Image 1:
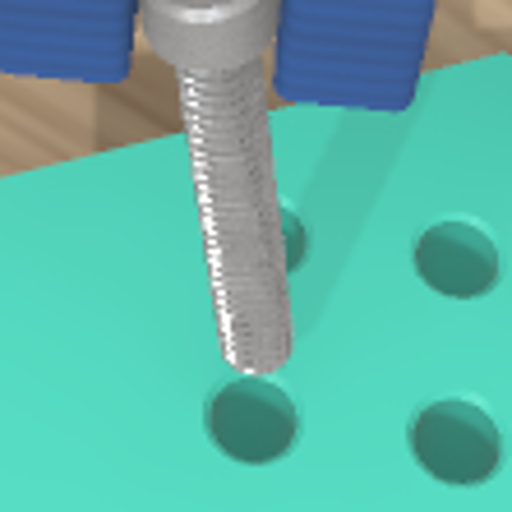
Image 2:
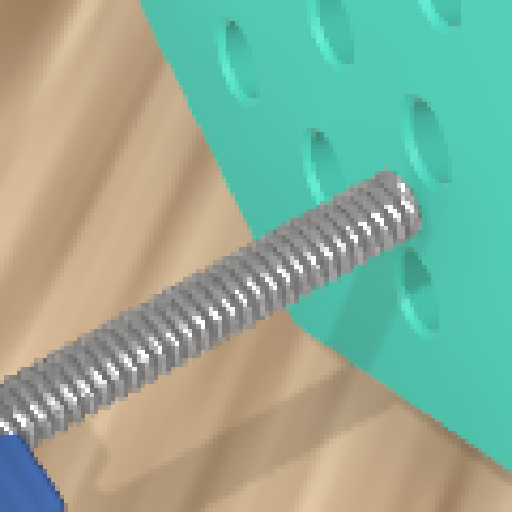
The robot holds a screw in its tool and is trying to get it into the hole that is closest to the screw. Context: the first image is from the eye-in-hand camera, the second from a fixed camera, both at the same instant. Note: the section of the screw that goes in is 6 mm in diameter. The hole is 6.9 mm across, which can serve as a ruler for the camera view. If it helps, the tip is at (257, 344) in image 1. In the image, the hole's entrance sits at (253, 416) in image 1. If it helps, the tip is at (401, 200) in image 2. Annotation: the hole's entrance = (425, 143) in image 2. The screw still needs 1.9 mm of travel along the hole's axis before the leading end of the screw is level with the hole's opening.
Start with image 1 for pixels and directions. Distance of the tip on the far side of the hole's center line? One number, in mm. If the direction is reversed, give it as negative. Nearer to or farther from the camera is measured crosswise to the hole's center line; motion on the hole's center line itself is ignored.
5.1
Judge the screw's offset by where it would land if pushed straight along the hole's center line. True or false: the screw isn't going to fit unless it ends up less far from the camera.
True
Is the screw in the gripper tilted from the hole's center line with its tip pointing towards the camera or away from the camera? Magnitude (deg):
towards, 4.7°
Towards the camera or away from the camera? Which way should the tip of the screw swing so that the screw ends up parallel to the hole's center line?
away
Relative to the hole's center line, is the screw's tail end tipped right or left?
left
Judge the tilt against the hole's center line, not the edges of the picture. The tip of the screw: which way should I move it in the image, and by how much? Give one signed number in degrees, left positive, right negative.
9.1°
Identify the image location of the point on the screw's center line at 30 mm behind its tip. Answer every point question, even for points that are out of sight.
(224, 109)
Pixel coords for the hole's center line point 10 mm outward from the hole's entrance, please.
(263, 359)
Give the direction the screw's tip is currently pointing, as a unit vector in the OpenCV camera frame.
[0.12, 0.71, 0.70]
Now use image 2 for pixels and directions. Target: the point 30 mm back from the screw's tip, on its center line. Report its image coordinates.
(85, 376)
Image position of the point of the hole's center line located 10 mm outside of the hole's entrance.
(311, 180)
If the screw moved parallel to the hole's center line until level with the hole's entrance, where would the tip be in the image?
(423, 193)
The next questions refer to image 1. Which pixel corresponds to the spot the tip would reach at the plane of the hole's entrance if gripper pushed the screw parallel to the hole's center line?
(255, 355)
